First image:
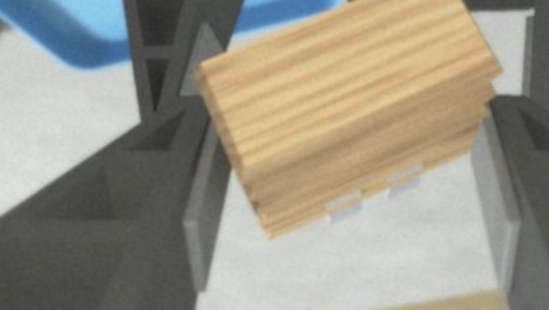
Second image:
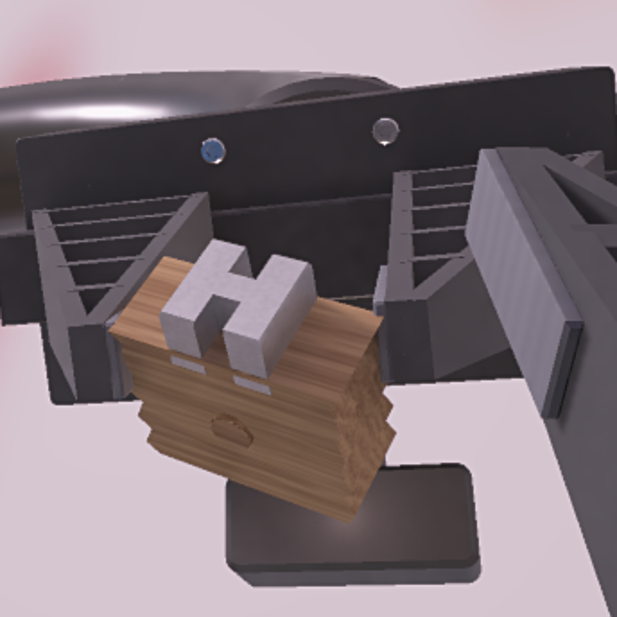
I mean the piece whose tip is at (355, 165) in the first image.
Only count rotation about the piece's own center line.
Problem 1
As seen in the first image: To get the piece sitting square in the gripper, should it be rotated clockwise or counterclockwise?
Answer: clockwise

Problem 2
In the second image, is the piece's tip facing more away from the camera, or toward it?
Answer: toward

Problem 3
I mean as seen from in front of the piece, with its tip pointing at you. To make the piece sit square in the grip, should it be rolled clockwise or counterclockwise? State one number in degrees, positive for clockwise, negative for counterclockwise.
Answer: -24.1
